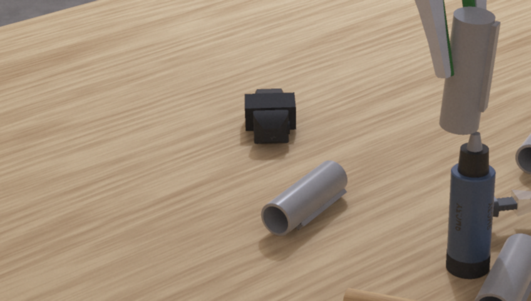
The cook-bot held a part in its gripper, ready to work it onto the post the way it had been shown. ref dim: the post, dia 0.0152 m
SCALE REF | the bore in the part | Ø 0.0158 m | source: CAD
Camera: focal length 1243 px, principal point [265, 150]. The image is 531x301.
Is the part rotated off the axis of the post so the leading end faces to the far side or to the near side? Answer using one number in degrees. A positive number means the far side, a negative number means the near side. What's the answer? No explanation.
+3.5

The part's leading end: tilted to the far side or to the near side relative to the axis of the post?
far side
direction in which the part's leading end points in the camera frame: [-0.04, 0.86, 0.52]
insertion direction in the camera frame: [0.02, 0.89, 0.45]

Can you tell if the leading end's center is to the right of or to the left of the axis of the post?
left
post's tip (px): [475, 133]

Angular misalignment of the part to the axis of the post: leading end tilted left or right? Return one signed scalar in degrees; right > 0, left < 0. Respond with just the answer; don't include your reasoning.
-4.4

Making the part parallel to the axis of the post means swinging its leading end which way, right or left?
right
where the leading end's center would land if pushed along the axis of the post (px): [458, 130]
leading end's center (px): [458, 125]
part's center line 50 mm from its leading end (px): [472, 30]

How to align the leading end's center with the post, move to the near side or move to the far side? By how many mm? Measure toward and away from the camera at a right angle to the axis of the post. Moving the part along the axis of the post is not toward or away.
near side, 2.4 mm
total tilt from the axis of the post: 5.7°
